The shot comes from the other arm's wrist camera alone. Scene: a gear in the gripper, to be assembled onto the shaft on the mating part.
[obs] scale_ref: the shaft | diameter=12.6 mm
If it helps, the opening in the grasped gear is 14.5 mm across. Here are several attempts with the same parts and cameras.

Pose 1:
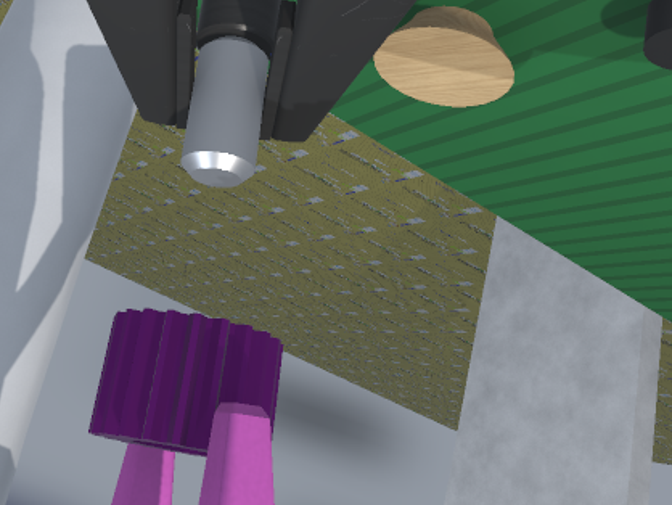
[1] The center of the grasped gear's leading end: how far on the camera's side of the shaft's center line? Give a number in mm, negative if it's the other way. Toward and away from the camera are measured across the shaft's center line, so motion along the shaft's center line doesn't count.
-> -5
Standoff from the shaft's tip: 24 mm

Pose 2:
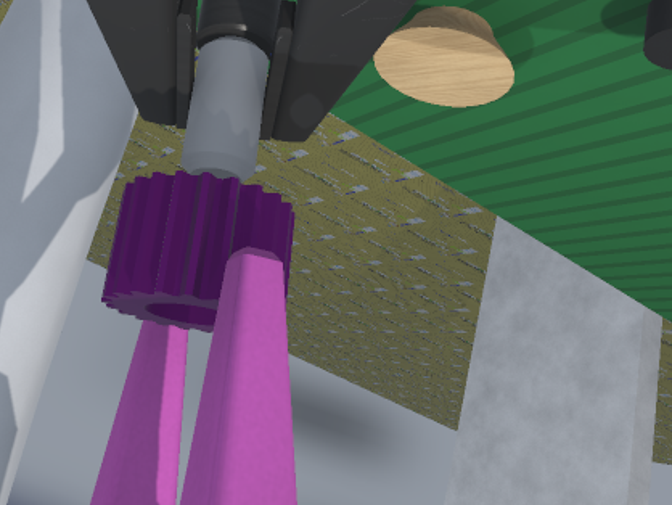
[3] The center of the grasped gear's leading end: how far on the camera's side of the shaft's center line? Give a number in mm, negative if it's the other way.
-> 4
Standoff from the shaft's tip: 6 mm

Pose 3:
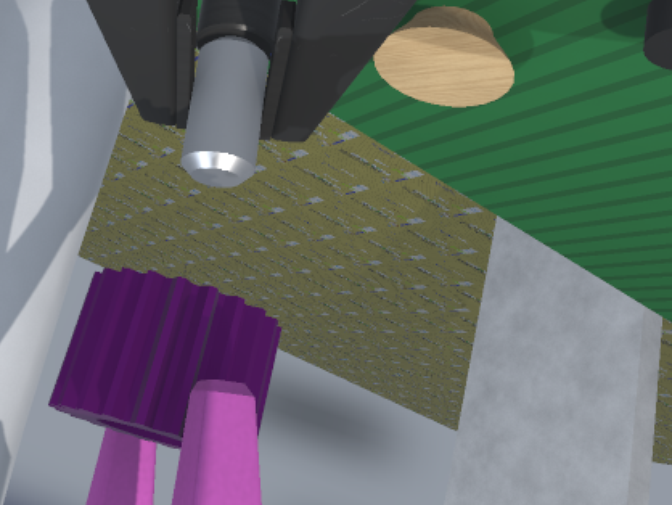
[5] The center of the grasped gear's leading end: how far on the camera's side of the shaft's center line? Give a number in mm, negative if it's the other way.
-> 11
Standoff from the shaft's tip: 24 mm

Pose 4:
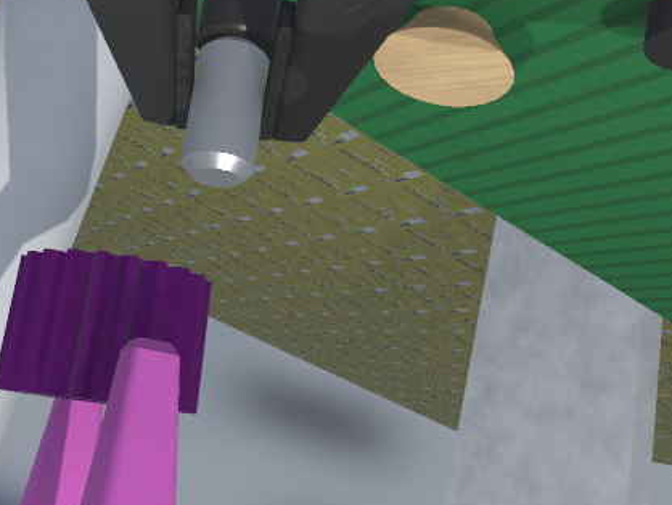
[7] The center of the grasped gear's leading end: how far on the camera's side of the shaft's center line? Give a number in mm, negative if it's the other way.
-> 9
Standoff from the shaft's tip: 20 mm

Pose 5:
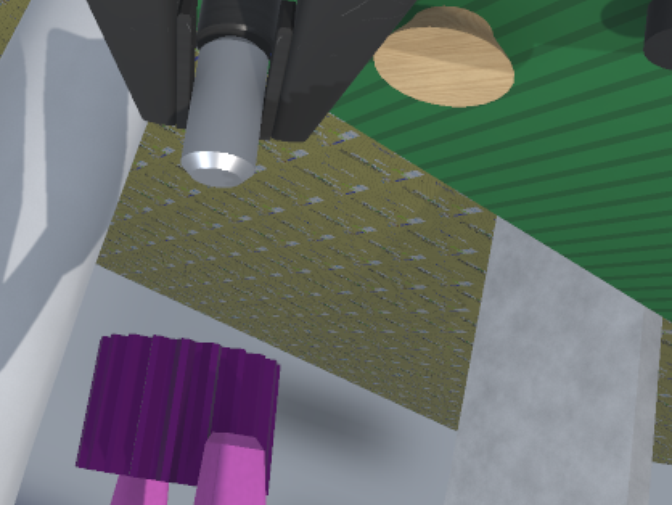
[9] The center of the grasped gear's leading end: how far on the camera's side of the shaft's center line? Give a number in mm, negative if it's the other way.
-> 0
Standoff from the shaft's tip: 29 mm

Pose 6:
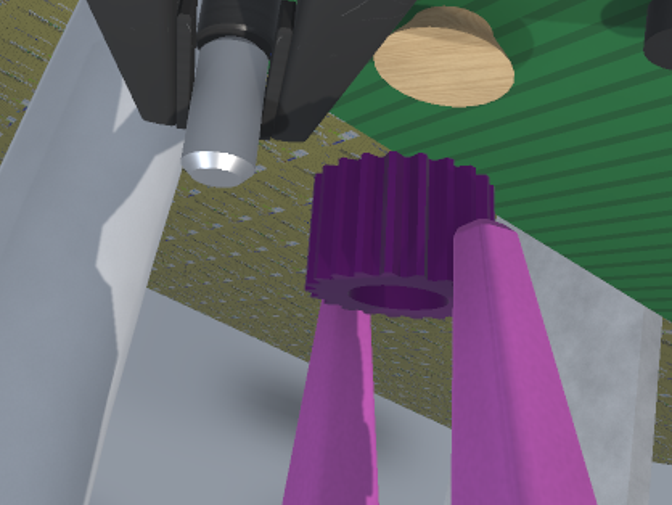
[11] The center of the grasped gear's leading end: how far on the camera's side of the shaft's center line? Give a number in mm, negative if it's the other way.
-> 4
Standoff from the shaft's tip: 0 mm

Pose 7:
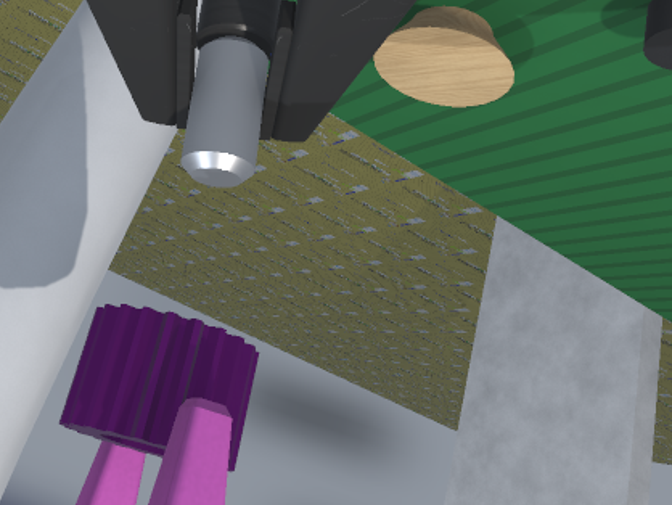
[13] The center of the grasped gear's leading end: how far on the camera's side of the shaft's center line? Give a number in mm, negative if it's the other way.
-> -7
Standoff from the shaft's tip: 25 mm

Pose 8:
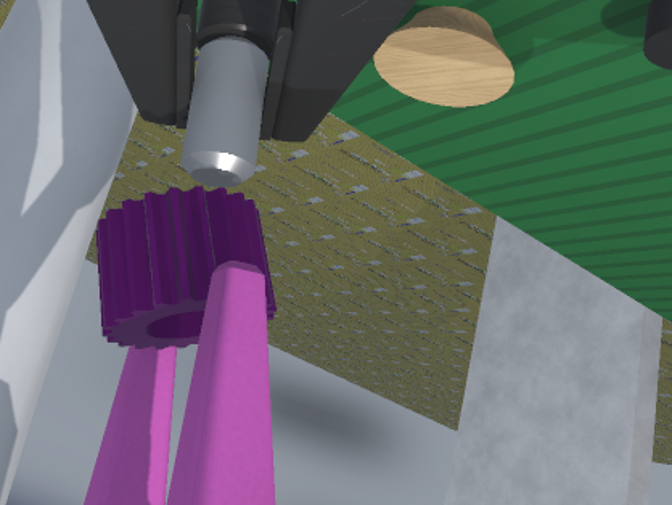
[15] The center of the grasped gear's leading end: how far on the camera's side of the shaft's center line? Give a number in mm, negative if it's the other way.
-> -4
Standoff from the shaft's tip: 7 mm
